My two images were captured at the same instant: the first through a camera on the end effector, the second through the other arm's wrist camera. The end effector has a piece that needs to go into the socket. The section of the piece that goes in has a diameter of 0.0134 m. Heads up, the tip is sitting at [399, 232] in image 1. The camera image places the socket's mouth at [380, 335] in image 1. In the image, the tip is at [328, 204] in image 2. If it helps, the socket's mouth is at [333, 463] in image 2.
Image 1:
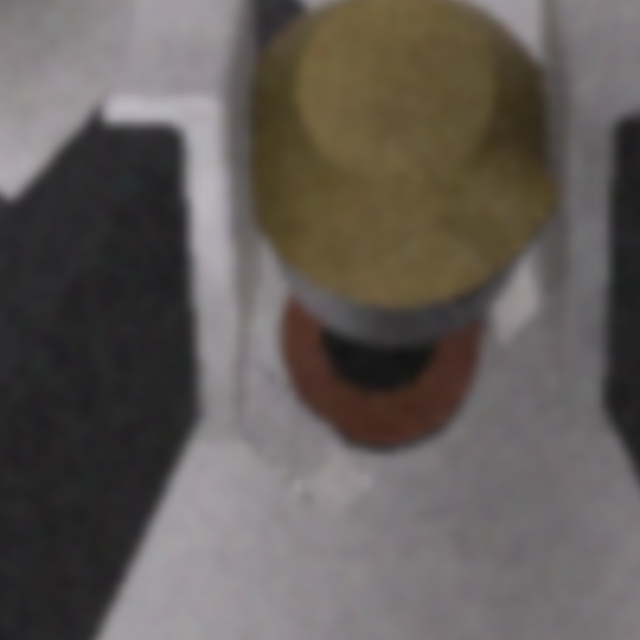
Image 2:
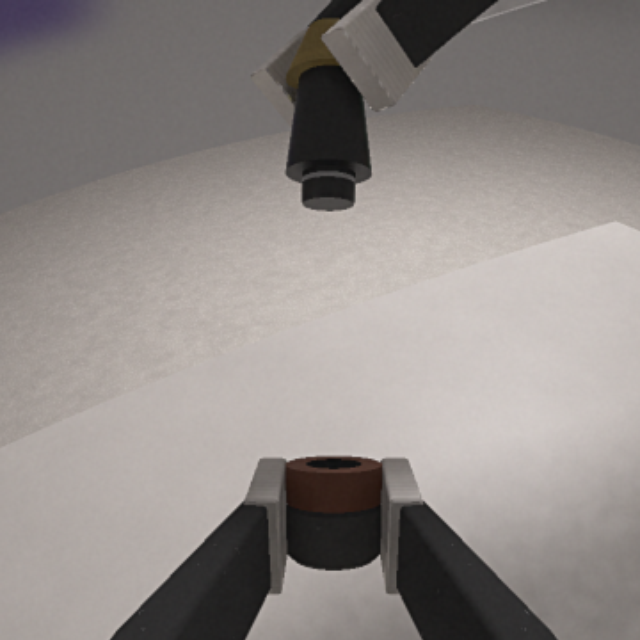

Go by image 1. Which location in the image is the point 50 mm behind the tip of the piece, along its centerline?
[396, 95]
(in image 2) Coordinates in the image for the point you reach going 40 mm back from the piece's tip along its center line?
[330, 66]
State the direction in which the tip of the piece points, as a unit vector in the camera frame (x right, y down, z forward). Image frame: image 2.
[-0.01, 0.99, 0.11]
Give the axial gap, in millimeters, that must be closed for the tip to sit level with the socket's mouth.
64.6 mm
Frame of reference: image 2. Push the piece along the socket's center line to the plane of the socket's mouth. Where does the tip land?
[328, 462]
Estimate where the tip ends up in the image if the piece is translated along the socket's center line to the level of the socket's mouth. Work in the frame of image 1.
[400, 338]
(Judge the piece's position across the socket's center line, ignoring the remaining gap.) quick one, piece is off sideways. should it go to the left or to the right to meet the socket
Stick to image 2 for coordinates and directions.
to the right
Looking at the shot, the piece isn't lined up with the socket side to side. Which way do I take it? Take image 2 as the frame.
Right
